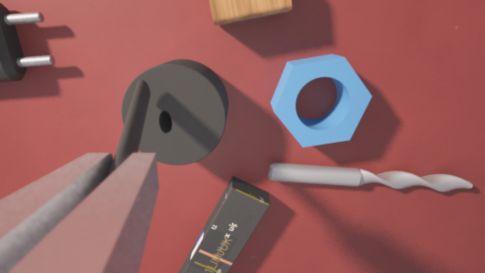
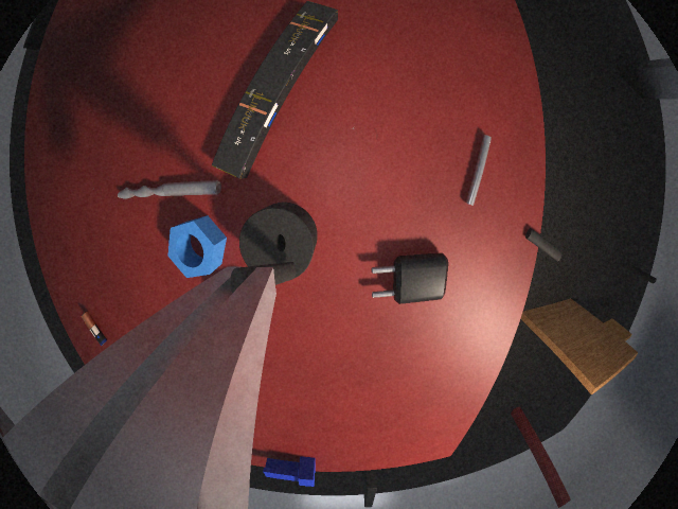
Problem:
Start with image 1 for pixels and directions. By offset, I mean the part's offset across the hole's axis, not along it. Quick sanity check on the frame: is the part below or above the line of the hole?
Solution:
Above
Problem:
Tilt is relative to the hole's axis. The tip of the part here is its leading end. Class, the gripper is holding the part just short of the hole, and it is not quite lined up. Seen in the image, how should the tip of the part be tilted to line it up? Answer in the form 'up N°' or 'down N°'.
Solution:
down 18.5°
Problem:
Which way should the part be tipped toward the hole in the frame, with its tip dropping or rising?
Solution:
dropping
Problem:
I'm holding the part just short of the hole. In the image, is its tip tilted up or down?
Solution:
Up
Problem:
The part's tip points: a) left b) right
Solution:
a
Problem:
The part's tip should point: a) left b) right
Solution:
b
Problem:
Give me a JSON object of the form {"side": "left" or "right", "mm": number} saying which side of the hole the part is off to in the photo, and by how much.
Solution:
{"side": "left", "mm": 6.6}
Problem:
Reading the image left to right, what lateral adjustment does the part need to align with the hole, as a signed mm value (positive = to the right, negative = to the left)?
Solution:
+6.6 mm
